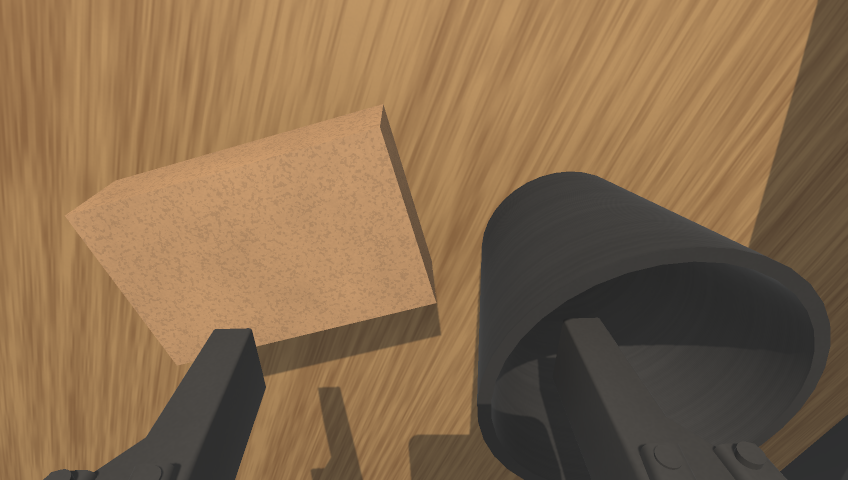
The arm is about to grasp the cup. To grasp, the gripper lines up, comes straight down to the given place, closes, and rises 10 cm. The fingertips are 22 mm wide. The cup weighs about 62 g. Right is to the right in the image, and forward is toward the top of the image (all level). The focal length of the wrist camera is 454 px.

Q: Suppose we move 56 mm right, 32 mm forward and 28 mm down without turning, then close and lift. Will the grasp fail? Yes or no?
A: Yes
